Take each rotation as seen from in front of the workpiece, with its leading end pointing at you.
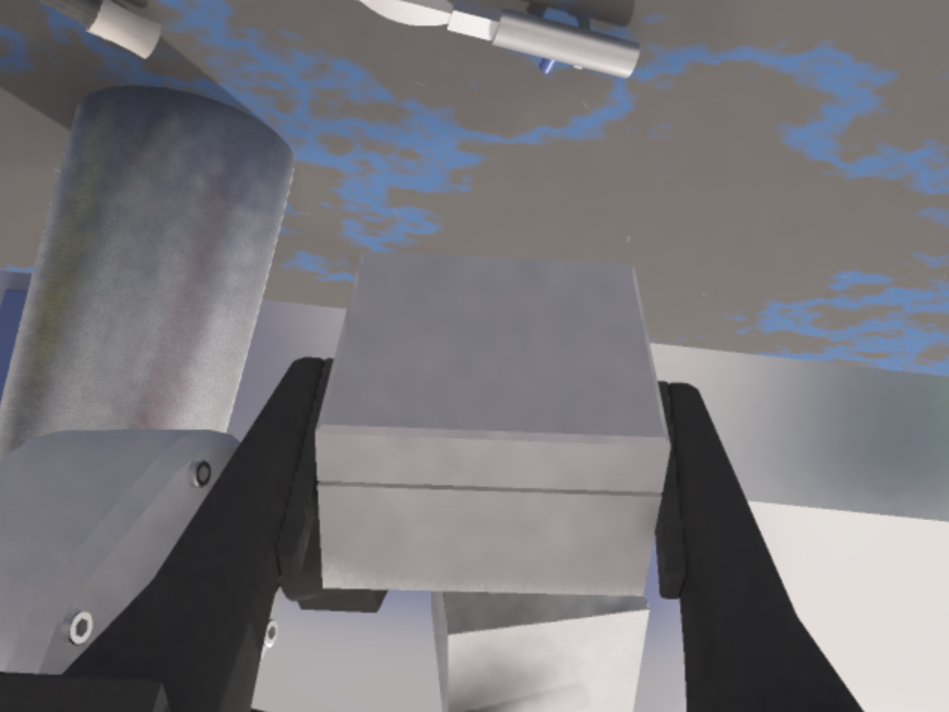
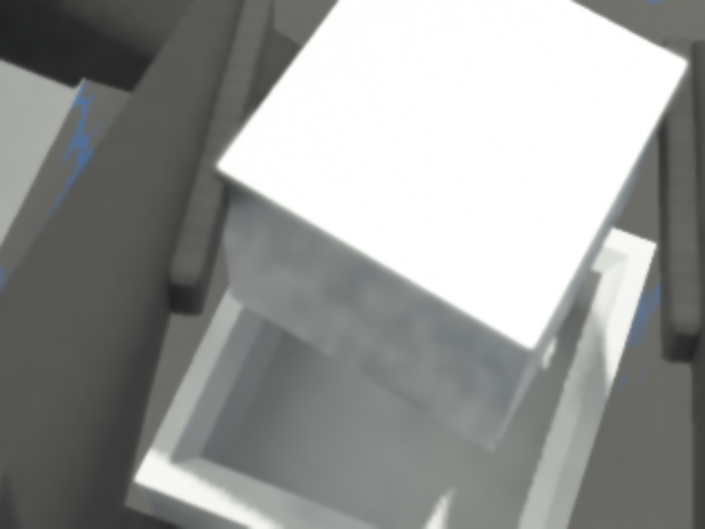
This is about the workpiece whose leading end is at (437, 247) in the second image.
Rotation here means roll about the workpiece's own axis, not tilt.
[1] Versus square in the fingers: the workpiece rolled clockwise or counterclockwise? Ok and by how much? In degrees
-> counterclockwise, 24°
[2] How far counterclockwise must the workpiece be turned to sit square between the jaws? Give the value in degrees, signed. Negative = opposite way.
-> -24
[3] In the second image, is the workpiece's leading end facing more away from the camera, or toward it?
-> away
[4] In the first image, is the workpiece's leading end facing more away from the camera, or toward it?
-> toward
